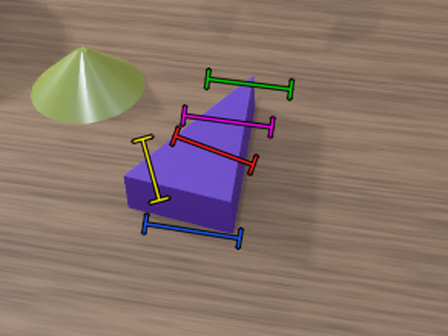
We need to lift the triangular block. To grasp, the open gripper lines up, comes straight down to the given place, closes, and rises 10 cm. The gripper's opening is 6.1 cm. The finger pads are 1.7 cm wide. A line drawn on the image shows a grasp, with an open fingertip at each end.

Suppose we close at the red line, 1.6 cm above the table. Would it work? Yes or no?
Yes
